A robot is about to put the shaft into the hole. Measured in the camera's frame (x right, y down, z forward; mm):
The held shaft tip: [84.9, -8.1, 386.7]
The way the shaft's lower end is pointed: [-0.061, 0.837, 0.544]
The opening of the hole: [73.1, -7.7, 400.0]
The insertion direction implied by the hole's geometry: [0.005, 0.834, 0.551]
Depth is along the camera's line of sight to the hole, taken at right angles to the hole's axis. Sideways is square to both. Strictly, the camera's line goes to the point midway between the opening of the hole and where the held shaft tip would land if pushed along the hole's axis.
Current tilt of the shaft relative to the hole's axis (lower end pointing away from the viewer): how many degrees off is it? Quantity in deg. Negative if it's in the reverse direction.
-1.3

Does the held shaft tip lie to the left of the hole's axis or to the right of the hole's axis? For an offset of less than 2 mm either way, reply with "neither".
right

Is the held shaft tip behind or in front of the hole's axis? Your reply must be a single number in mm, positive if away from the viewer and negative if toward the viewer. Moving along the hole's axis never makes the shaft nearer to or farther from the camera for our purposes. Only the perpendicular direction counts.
-8

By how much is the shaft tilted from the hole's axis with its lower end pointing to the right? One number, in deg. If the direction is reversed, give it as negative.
-3.6
